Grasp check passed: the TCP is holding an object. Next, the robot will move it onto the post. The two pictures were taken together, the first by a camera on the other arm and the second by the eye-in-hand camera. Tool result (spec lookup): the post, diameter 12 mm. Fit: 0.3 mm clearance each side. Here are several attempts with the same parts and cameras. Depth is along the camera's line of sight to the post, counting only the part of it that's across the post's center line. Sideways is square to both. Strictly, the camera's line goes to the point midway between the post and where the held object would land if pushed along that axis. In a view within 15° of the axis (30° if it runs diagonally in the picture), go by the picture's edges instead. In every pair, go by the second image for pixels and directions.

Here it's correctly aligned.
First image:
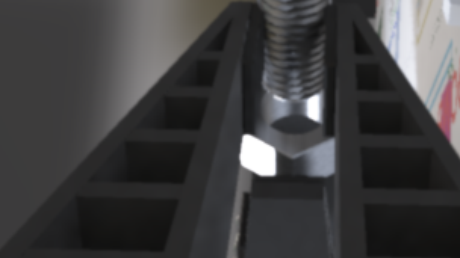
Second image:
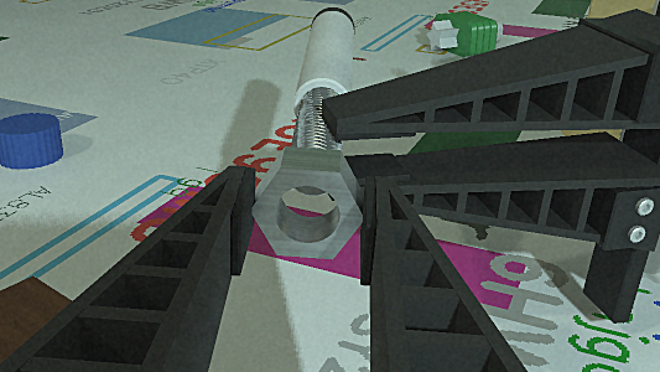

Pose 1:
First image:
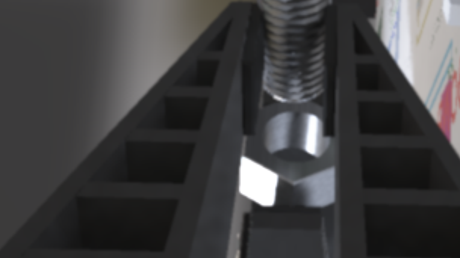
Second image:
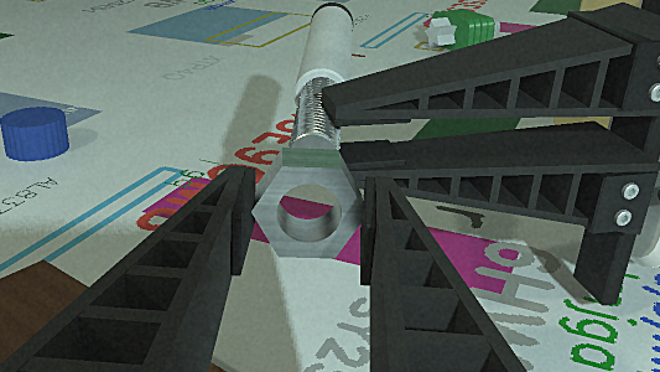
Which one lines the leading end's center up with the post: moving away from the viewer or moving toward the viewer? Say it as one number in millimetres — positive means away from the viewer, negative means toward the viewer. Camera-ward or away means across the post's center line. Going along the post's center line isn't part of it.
0
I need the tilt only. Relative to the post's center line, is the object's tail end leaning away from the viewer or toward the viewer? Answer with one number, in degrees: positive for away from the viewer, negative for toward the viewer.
-4
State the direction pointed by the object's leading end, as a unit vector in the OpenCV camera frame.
[-0.05, -0.38, 0.92]

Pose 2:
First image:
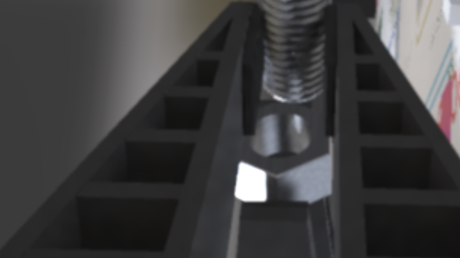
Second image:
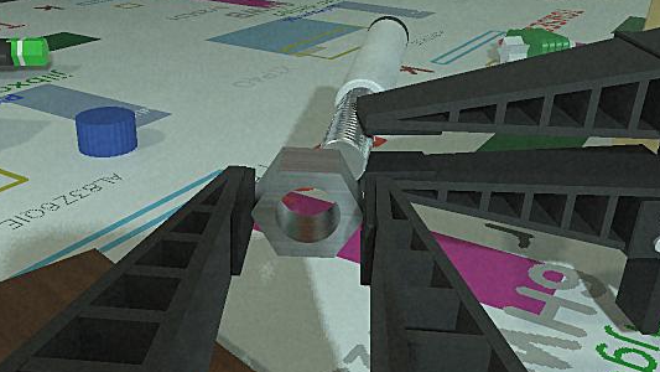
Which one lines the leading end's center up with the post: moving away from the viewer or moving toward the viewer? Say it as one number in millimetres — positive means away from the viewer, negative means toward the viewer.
2
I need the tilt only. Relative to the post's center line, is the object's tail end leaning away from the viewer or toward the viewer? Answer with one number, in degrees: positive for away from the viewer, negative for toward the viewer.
0
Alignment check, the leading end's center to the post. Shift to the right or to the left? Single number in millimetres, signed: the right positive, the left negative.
4
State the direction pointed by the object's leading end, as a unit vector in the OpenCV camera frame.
[-0.01, -0.47, 0.88]

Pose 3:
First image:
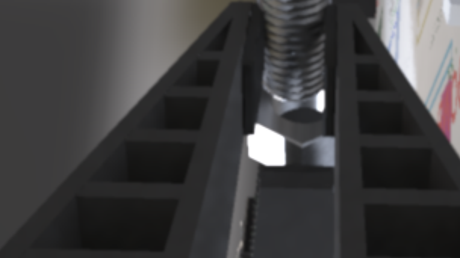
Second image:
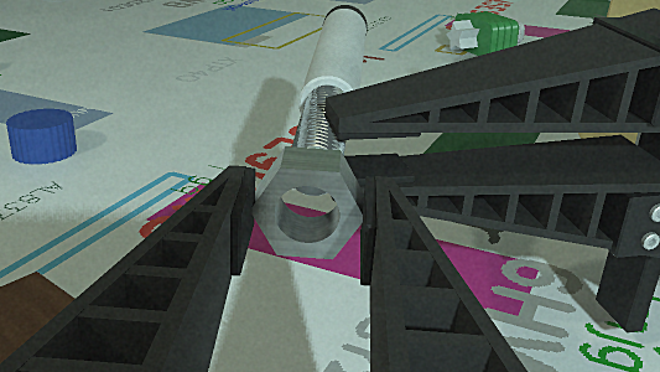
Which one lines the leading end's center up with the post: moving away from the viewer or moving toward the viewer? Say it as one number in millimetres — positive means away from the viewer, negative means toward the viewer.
-2
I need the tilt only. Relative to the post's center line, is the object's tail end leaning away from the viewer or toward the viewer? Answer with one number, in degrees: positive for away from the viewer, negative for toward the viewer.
0
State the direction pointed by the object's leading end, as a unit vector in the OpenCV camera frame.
[0.04, -0.43, 0.90]
